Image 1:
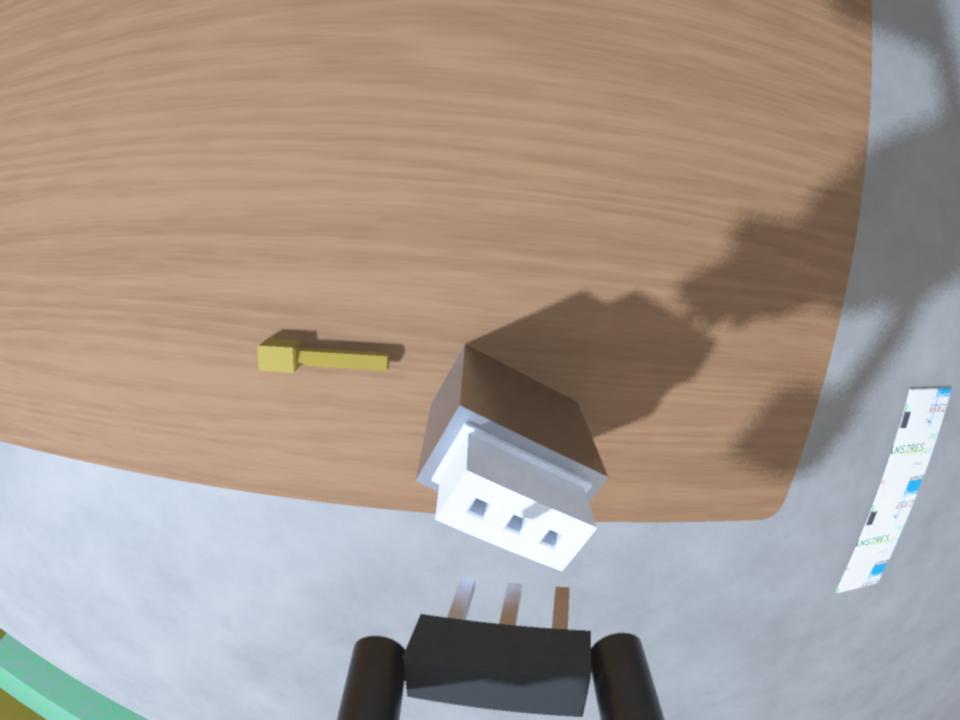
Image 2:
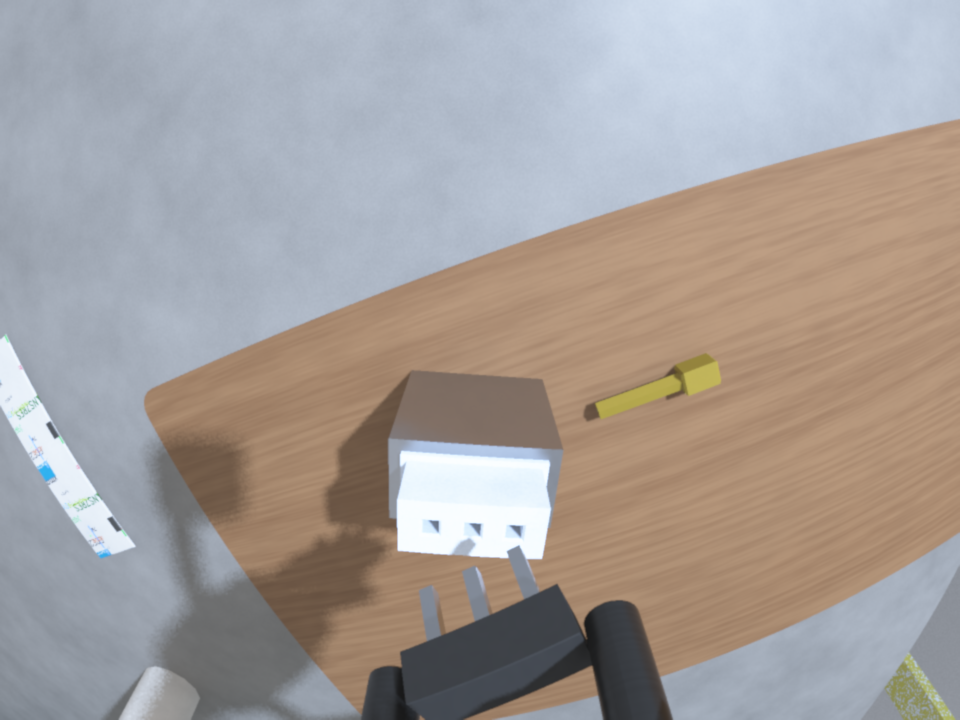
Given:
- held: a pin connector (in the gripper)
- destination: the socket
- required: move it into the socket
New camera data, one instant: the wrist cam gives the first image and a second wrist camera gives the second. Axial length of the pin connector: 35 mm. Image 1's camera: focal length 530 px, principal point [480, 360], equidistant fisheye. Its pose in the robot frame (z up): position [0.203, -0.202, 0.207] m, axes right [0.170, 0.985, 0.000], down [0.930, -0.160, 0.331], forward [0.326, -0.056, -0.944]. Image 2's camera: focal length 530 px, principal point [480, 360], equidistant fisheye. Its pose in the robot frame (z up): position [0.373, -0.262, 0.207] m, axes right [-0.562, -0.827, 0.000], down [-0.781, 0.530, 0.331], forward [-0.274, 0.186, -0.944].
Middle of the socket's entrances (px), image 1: [517, 524]
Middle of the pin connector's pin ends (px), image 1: [514, 588]
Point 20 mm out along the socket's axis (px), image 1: [522, 571]
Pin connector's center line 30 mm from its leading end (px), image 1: [497, 673]
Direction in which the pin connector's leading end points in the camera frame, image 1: [0.17, -0.23, 0.96]
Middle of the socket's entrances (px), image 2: [472, 531]
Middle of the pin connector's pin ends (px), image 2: [471, 572]
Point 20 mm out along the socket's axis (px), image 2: [471, 578]
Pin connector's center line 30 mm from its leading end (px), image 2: [498, 667]
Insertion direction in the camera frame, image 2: [0.00, -0.33, 0.94]
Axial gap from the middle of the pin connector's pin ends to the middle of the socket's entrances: 22.5 mm
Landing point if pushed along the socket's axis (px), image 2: [472, 519]
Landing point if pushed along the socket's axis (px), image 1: [510, 535]
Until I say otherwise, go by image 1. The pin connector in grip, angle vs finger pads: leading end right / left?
Right
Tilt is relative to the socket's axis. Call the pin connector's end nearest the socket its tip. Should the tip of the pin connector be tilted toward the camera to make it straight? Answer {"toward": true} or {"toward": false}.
{"toward": true}
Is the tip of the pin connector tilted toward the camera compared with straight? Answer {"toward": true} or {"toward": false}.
{"toward": false}
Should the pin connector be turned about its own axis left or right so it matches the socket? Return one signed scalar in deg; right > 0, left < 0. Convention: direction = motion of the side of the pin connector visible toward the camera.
+29
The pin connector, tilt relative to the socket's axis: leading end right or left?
Right
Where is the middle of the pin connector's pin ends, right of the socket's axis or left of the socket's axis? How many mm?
Left, 2.2 mm
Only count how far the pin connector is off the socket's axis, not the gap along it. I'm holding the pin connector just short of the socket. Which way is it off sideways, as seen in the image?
Left.
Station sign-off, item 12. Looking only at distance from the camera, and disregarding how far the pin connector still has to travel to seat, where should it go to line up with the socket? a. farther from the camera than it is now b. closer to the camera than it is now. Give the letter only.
b
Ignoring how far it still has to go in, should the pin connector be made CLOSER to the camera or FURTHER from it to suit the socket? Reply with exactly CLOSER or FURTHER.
CLOSER
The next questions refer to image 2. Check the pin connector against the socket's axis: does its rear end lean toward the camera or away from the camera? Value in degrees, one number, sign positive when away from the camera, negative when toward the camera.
+1
